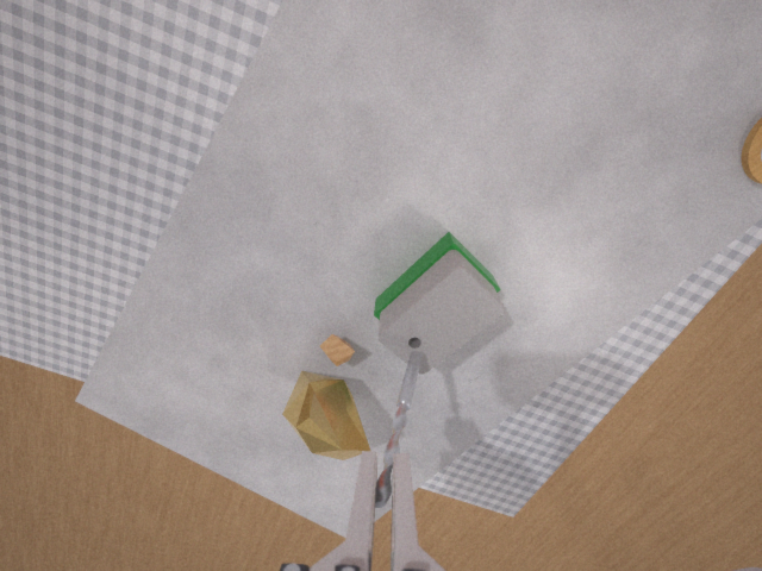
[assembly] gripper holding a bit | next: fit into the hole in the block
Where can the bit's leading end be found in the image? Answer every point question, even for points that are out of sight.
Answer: (416, 354)
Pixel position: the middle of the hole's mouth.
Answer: (414, 342)
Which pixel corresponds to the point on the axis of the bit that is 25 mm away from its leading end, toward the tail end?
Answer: (407, 390)
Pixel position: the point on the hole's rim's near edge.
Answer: (414, 337)
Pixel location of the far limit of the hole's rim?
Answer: (415, 348)
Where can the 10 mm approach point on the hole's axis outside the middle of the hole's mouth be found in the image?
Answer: (415, 354)
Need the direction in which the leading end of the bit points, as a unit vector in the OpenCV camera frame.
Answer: [0.24, -0.51, 0.82]
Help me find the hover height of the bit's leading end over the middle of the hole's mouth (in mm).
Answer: 5.8 mm
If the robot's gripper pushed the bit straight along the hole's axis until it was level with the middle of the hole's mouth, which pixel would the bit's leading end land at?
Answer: (415, 348)
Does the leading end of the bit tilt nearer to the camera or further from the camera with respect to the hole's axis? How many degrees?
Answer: nearer, 5.5 degrees
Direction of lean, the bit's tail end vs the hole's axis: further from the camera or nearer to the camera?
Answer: further
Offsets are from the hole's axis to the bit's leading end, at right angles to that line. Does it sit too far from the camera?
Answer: Yes.
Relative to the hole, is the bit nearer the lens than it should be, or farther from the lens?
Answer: Farther
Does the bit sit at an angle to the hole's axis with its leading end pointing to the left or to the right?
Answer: right
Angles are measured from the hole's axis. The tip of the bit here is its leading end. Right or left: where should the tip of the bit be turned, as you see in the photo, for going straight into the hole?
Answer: left
